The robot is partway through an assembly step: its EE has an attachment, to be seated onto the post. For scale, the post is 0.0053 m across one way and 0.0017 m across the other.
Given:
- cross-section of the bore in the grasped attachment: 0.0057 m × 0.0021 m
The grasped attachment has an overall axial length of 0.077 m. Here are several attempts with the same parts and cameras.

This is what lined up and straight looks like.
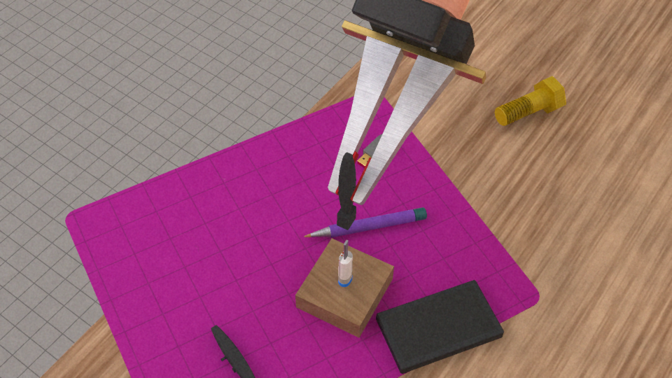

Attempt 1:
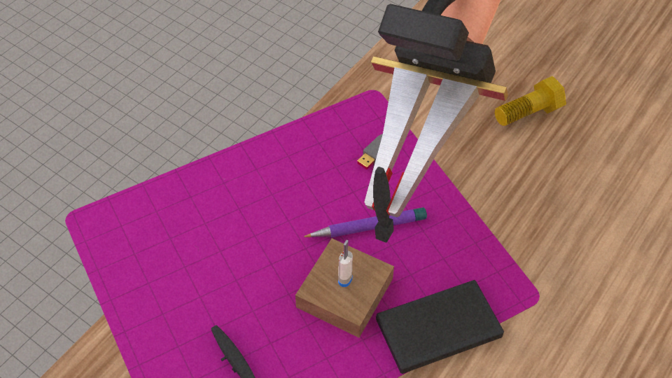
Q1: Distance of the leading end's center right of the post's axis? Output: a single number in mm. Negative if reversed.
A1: 29
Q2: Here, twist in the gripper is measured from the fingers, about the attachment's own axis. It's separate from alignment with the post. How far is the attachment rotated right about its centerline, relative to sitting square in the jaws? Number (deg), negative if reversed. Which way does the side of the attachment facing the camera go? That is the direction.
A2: -1
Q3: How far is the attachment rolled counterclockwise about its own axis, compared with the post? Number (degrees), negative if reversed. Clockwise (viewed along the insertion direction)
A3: 0
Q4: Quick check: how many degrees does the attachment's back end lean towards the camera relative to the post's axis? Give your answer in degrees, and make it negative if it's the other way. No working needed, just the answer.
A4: -2
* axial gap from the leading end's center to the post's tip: 1 mm

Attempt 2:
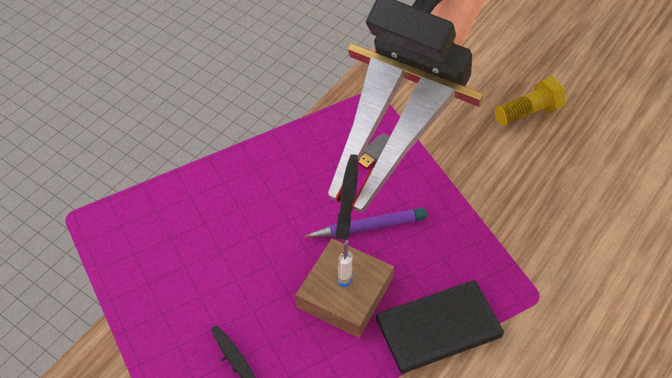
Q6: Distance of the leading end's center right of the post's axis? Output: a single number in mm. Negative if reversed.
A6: -3
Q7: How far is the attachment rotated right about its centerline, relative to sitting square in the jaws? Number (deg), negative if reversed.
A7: 25
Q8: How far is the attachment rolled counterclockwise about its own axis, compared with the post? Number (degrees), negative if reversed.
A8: 25
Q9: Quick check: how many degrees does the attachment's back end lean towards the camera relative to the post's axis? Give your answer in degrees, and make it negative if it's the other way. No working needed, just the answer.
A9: -10
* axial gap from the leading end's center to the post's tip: 13 mm
